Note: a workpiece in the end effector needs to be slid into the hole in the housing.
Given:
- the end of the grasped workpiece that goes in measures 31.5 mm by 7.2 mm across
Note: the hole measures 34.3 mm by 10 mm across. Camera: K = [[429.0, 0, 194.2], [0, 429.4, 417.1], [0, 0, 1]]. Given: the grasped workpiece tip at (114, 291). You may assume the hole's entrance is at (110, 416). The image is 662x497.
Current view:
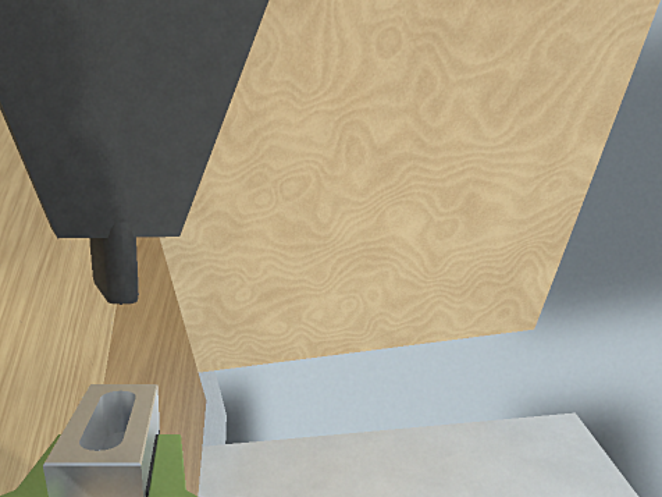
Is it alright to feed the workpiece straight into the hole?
No. Twist the workpiece 19 deg clockwise, as seen from its back end. Move the workpiece 3.6 mm to the left and 10.5 mm toward the viewer. Then slide it straight in.

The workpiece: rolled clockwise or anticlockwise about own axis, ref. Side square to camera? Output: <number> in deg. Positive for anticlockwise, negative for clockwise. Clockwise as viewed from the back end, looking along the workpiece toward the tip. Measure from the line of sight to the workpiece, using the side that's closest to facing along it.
9

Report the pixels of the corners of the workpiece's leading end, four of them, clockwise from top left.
(92, 281), (117, 280), (140, 303), (109, 305)

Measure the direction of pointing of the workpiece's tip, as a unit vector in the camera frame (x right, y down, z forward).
[-0.02, 0.89, 0.46]

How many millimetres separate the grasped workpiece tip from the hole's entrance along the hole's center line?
29.5 mm

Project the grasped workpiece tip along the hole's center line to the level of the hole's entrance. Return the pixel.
(122, 399)
